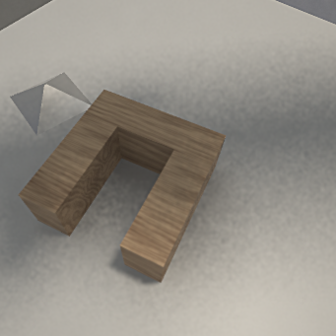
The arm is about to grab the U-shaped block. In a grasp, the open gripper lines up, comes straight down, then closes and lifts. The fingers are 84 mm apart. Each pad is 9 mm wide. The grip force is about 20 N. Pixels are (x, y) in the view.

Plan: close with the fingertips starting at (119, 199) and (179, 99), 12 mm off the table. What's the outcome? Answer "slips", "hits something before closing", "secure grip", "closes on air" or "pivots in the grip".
secure grip
